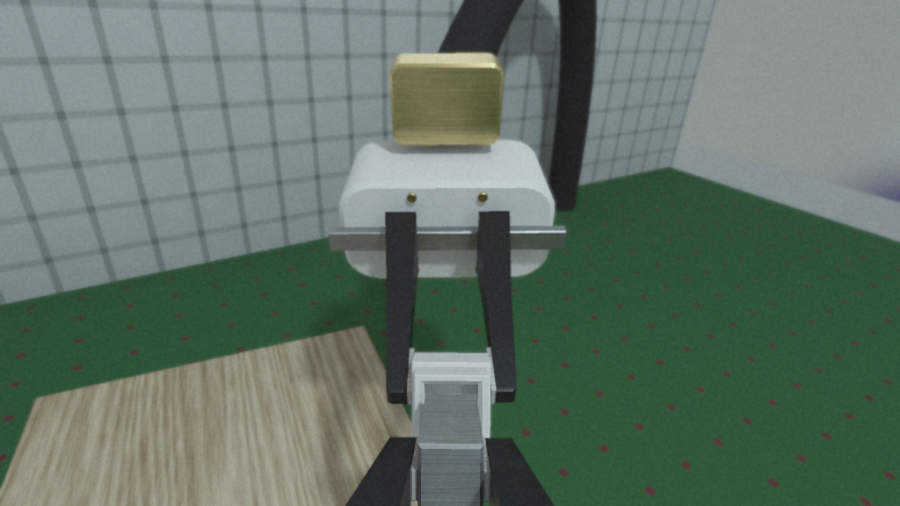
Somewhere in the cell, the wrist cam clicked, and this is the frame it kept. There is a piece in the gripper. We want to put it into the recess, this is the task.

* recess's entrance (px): (450, 412)
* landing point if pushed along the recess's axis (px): (450, 412)
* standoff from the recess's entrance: 5 mm
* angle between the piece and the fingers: 0 degrees

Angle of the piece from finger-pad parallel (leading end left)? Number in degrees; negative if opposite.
0

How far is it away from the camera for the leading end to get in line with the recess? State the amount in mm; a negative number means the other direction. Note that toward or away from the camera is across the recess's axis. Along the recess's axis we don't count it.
0
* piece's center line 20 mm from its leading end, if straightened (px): (450, 446)
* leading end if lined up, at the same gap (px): (450, 418)
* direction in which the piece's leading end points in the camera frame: [0.01, -0.02, 1.00]
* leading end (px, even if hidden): (450, 418)
